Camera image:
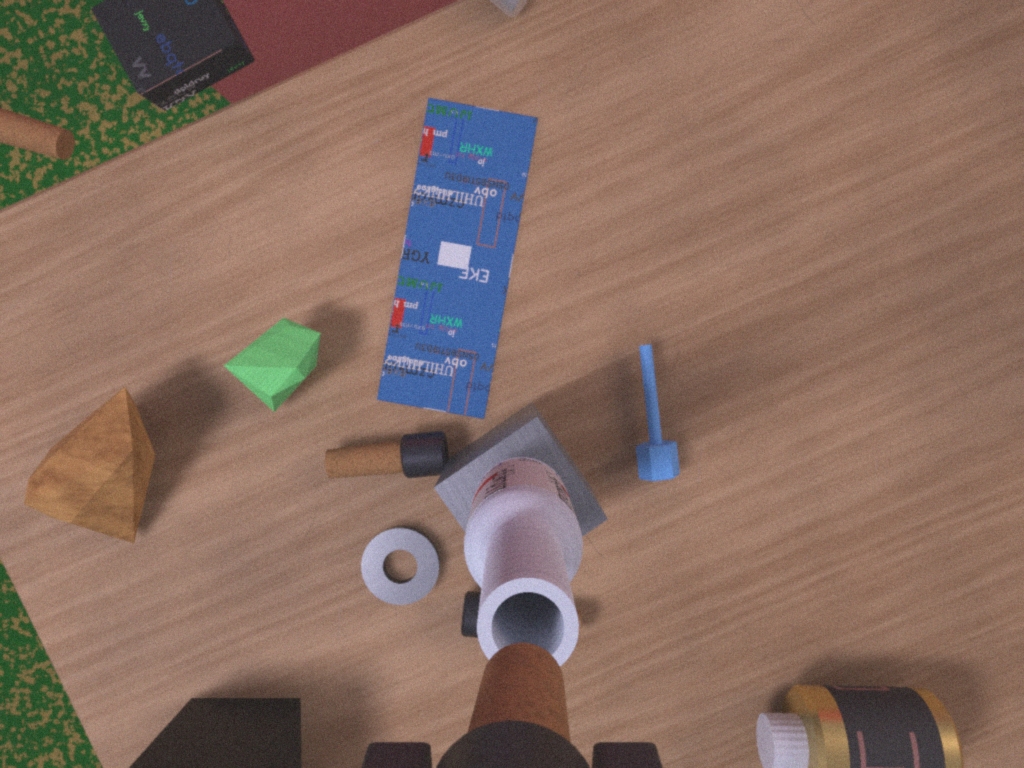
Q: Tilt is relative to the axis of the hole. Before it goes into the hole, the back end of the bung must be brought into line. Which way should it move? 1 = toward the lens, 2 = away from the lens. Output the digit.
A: 2
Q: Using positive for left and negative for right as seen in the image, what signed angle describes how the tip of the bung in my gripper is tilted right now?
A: -2°
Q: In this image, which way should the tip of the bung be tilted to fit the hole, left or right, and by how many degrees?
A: Left, 2 degrees
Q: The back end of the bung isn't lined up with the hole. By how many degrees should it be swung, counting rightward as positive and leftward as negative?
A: +2°
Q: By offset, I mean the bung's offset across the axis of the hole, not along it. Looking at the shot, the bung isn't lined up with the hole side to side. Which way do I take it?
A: Right
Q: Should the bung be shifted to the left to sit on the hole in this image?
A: No
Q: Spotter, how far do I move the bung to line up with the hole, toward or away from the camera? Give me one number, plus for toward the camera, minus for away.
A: -4 mm
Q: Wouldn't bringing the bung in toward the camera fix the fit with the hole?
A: No
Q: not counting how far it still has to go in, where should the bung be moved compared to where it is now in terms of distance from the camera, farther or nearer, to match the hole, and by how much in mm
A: farther, 4 mm
